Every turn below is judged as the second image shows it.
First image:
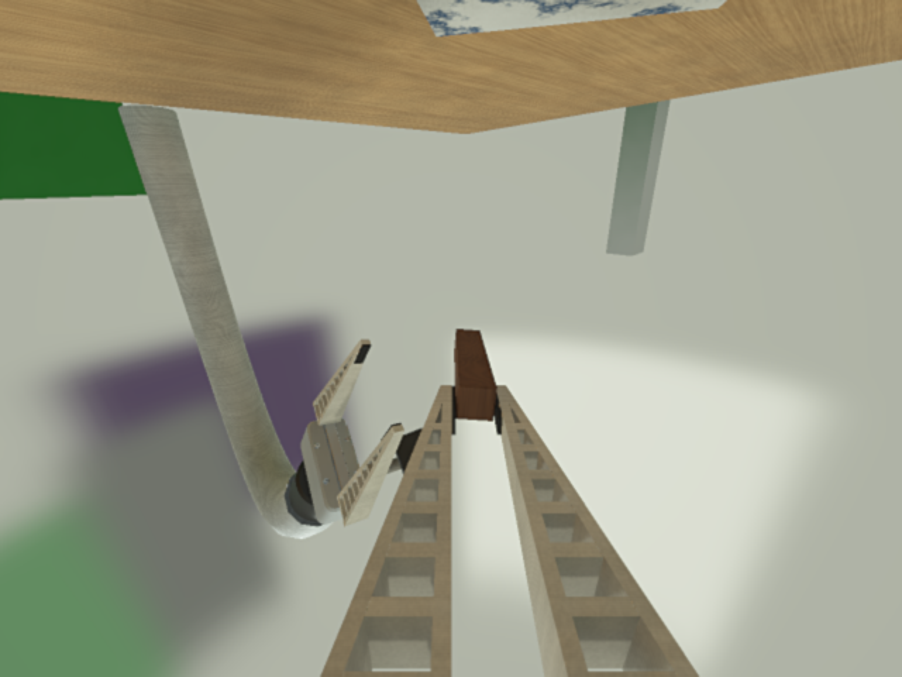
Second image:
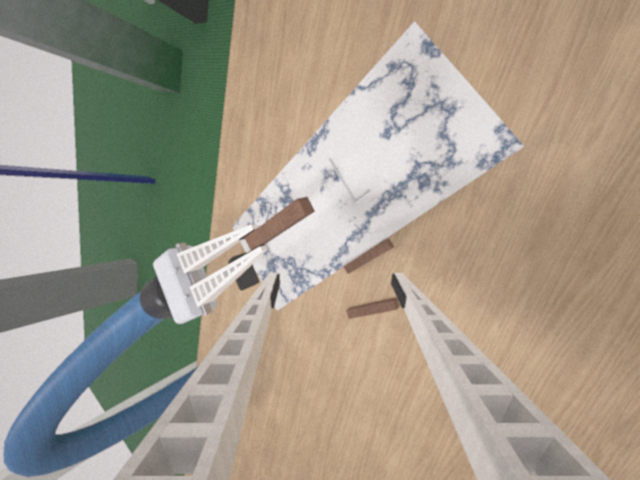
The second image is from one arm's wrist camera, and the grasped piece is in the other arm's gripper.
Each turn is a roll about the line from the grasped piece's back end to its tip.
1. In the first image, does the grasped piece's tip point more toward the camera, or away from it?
away

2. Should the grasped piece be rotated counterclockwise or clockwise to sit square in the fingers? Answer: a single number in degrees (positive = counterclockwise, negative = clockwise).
-5
